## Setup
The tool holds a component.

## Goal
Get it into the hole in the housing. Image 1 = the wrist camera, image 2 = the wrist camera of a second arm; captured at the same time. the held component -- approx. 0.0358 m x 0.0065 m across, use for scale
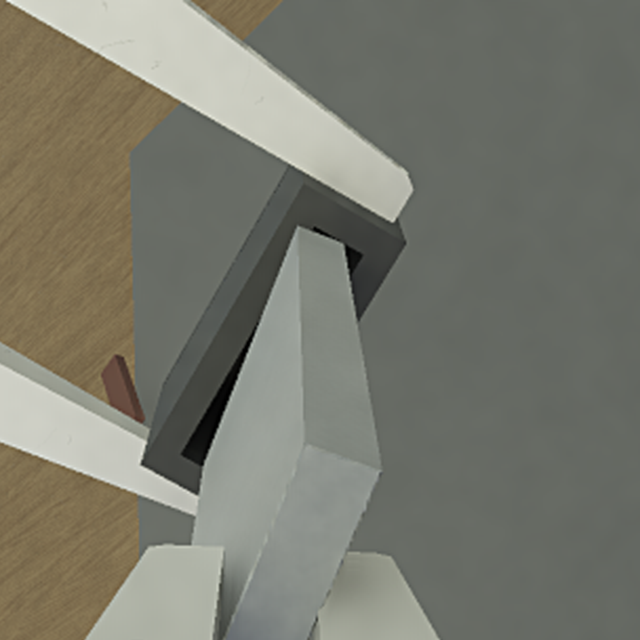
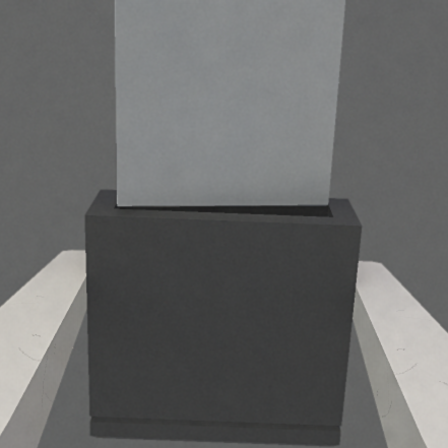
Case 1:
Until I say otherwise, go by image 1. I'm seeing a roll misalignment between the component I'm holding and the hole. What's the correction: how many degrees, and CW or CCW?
9° CW
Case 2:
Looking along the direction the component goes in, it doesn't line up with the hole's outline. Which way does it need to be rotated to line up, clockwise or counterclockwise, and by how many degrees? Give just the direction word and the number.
clockwise 9
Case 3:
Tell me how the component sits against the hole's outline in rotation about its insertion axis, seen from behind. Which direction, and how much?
Counterclockwise, 9 degrees
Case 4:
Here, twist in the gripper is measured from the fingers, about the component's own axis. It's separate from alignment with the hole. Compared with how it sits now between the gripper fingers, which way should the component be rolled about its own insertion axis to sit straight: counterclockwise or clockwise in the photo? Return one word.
counterclockwise
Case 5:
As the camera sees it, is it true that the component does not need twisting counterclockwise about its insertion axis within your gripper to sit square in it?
No
